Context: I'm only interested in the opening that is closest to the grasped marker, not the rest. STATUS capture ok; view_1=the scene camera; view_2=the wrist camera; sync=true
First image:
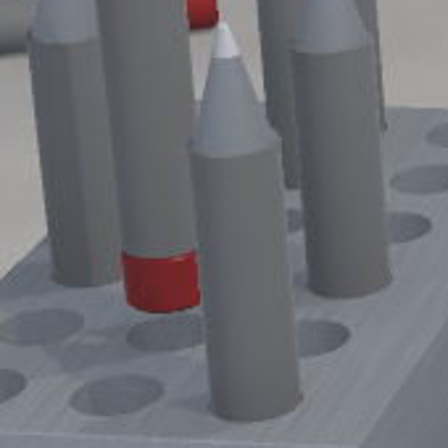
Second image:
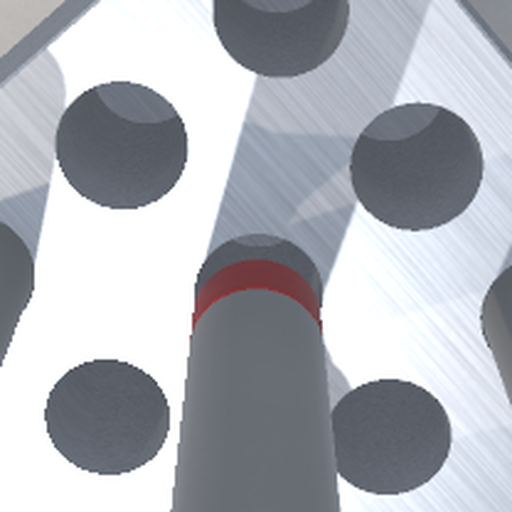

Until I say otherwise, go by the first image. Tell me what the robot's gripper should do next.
It's lined up and straight, so slide it straight in.

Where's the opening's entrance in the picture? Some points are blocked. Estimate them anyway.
[171, 332]

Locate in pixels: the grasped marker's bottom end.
[169, 298]

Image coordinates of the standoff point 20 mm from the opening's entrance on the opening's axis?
[161, 229]

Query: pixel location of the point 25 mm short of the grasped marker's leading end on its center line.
[156, 167]

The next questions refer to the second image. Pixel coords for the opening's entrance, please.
[258, 295]

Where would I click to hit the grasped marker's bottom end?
[256, 317]

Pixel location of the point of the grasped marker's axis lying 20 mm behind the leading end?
[256, 385]

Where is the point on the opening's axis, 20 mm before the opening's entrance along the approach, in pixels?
[257, 358]

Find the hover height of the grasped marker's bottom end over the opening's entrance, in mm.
6.8

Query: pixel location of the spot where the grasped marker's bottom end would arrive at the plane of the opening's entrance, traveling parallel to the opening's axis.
[257, 297]

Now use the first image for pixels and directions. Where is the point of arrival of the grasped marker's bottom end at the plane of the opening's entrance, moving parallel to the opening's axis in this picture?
[173, 332]
